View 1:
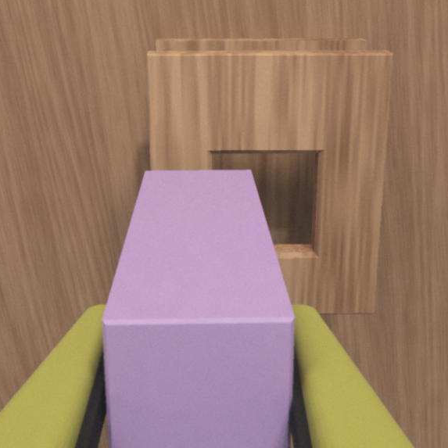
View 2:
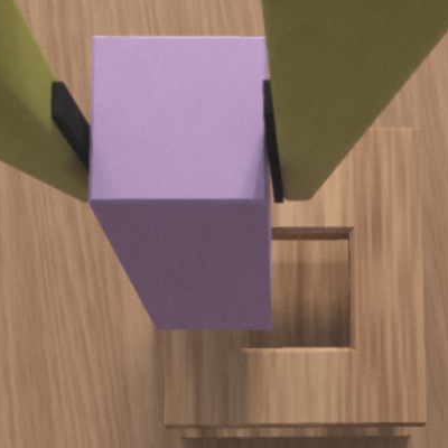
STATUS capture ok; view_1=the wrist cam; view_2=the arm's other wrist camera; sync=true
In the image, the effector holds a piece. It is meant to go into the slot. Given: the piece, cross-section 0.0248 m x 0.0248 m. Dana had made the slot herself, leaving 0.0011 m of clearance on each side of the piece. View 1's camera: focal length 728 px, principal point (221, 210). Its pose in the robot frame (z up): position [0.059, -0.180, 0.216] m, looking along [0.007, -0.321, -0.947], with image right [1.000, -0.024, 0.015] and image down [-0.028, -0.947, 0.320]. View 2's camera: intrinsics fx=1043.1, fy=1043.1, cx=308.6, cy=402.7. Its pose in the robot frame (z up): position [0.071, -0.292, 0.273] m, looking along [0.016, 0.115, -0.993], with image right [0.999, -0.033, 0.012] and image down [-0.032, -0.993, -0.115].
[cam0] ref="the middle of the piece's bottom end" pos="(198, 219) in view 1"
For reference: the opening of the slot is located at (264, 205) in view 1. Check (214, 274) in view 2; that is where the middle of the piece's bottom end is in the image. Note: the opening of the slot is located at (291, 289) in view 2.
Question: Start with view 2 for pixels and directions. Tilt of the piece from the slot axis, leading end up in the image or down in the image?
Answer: Down
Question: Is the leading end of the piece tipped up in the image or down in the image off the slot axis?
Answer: Down
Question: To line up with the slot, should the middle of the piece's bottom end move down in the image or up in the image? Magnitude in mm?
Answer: Down, 0.4 mm
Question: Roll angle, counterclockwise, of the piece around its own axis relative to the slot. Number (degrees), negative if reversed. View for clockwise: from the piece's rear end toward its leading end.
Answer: 0.0
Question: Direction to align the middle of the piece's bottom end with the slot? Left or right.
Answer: Right
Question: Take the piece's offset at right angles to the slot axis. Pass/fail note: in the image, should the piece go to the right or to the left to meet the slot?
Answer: To the right
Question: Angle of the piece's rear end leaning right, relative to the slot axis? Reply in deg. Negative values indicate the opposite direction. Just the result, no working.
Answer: 0.9
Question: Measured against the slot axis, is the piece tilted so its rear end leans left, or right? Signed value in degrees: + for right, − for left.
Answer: 0.9
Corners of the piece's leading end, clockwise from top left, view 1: (147, 172), (248, 171), (247, 265), (150, 266)
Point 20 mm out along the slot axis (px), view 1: (270, 232)
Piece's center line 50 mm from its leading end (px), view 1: (199, 306)
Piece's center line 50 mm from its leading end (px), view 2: (196, 195)
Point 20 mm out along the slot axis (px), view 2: (291, 267)
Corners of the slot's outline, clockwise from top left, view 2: (233, 232), (349, 231), (351, 346), (233, 347)
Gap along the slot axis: 12.4 mm
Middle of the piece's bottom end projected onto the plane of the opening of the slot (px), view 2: (218, 287)
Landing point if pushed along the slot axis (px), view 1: (199, 203)
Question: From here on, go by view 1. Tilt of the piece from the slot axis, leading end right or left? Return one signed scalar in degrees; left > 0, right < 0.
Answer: 1.1
